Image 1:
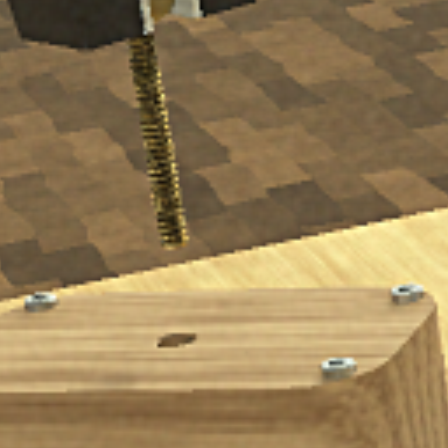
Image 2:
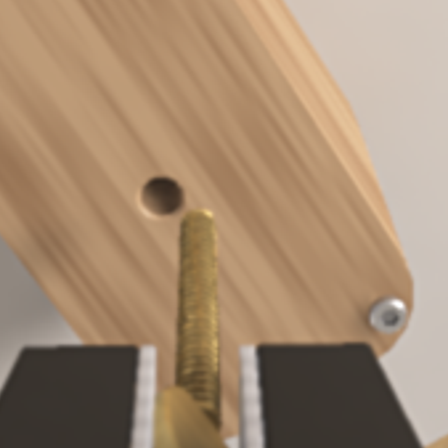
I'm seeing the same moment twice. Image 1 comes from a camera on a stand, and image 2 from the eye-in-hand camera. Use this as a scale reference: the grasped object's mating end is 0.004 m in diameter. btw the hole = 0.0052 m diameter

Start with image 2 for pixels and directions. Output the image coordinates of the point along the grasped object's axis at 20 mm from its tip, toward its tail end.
(197, 335)

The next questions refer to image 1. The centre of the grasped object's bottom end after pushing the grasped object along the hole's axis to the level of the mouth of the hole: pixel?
(187, 326)

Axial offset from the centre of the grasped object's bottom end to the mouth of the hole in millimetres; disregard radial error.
11.9 mm

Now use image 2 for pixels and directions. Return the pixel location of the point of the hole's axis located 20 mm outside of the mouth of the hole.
(154, 293)

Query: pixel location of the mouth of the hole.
(161, 198)

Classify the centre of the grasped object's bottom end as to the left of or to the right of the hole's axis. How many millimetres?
right, 4.3 mm

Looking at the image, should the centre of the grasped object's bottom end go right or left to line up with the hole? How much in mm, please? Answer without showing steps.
left, 4.3 mm

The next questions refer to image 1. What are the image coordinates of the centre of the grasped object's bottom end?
(174, 245)

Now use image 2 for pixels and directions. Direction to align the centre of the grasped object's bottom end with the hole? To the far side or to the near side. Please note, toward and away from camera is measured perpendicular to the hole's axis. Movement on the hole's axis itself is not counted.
far side

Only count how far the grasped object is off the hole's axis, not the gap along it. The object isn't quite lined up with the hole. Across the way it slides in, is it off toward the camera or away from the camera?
toward

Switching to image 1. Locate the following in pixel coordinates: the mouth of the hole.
(175, 340)

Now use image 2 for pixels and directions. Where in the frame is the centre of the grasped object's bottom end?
(197, 223)

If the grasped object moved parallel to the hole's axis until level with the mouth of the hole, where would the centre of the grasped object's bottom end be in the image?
(197, 173)
